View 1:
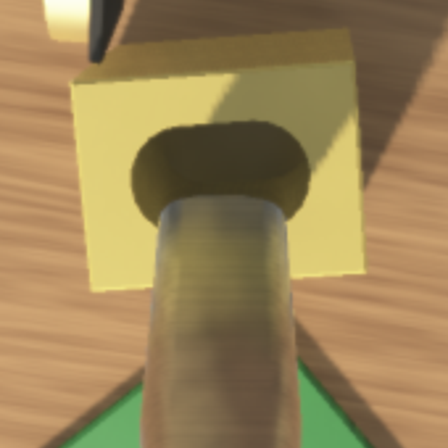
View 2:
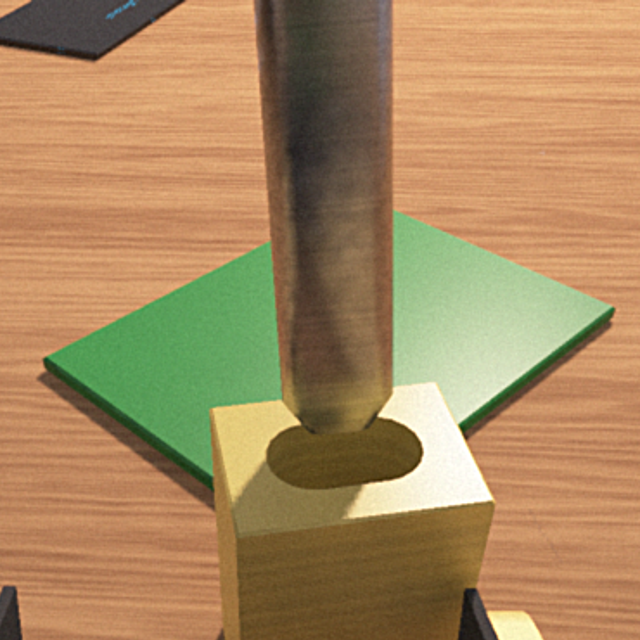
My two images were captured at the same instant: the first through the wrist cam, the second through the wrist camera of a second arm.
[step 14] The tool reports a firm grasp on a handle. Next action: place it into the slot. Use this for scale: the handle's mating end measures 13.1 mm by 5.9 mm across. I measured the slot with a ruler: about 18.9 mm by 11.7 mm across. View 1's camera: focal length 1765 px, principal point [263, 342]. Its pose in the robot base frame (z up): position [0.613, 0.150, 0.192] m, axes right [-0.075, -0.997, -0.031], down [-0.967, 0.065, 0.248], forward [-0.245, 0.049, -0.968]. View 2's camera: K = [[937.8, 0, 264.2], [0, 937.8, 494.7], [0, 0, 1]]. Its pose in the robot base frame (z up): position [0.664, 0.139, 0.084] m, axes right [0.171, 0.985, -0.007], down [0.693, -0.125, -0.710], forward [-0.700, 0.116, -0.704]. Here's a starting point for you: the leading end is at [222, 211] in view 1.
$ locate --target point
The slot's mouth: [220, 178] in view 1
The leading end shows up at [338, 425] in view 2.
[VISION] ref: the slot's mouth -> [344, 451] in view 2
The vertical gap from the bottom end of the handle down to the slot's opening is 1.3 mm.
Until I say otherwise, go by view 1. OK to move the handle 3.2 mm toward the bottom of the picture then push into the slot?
No. That move goes the wrong way. Swing the handle's back end 3° left and 12° toward the top of the picture, pivoting on its leading end. Twist it 5° counterclockwise, as seen from its back end. Move the handle 3.2 mm toward the top of the picture. Then slide it straight in.
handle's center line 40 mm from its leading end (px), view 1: [221, 390]
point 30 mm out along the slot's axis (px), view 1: [201, 232]
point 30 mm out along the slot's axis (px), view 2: [361, 219]
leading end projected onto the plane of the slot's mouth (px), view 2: [338, 434]
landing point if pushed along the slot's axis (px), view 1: [223, 209]
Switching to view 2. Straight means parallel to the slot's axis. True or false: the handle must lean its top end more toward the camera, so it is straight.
True
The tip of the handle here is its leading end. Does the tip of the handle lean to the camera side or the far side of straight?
It leans to the camera side, by 11°.
